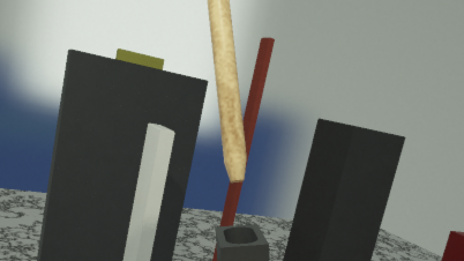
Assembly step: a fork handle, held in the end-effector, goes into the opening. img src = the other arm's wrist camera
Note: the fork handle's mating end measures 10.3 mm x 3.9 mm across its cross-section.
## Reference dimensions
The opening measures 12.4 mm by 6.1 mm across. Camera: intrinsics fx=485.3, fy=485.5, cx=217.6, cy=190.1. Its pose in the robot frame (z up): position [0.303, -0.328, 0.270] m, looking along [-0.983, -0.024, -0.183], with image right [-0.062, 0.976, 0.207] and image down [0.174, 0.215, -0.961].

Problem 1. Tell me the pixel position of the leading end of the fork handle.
[237, 181]

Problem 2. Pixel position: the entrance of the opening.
[240, 234]

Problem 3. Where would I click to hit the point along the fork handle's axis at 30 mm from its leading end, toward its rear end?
[220, 26]

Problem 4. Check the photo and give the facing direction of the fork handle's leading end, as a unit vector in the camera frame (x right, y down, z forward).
[0.10, 0.99, -0.06]

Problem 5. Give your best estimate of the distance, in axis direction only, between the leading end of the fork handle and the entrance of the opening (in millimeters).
10.6 mm

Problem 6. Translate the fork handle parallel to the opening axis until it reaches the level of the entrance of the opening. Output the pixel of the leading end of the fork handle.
[240, 235]

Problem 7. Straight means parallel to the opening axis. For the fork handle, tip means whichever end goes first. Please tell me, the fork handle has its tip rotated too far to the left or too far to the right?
Too far to the right.

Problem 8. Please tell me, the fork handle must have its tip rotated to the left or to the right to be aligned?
To the left.

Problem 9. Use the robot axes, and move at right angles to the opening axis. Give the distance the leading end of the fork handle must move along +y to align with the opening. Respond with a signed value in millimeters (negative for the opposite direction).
0.0

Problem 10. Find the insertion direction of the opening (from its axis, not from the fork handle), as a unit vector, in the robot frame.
[0.00, 0.26, -0.96]

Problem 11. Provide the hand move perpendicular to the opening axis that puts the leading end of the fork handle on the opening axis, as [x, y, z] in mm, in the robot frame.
[-0.3, 0.0, 0.0]

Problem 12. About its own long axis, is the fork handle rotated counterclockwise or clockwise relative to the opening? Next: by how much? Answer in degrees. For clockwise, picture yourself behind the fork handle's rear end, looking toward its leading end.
clockwise, 2°

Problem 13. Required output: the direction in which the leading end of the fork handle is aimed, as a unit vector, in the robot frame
[0.22, 0.32, -0.92]

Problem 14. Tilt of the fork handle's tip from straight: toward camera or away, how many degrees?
Toward, 13°

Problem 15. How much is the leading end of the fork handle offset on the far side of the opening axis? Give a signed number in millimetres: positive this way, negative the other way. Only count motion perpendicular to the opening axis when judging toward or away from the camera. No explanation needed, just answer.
-0.3

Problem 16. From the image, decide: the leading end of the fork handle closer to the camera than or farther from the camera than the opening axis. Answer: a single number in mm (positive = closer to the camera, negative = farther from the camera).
+0.3
